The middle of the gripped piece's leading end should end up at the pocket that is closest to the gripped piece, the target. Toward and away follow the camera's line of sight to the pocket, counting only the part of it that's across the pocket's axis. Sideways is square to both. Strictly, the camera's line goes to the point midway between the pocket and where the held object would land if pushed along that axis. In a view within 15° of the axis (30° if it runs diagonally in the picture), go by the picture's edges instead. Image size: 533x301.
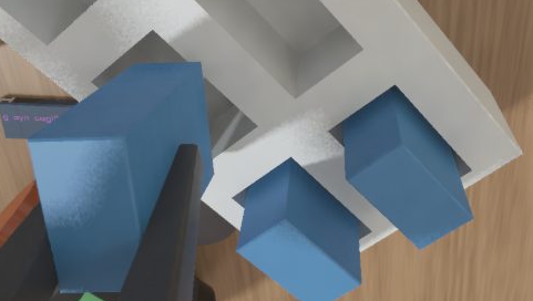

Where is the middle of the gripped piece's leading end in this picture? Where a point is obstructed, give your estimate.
[175, 119]

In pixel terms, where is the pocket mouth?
[176, 104]

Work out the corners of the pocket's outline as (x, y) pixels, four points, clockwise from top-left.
[90, 81], [152, 29], [258, 126], [197, 170]

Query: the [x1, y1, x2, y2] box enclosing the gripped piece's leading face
[136, 62, 213, 173]

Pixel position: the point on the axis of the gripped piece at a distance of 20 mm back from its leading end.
[148, 152]

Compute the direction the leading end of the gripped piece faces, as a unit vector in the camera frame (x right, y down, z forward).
[0.02, -0.27, 0.96]

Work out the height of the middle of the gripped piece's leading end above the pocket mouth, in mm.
3.7

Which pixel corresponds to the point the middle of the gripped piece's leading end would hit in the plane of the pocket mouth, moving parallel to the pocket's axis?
[179, 112]

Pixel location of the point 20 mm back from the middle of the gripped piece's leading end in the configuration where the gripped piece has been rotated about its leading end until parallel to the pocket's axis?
[155, 165]

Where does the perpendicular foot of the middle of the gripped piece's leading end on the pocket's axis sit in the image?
[173, 112]

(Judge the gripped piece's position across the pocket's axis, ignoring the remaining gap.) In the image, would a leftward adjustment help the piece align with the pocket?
Yes

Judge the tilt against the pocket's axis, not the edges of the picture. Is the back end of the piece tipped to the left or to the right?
left

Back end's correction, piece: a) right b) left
a

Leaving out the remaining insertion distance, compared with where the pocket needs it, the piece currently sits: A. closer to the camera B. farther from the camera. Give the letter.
B

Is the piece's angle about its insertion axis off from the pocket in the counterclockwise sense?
No.

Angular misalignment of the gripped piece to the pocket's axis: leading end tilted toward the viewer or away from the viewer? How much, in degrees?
8° away

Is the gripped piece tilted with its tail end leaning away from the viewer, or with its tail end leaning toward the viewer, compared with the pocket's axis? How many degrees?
8° toward
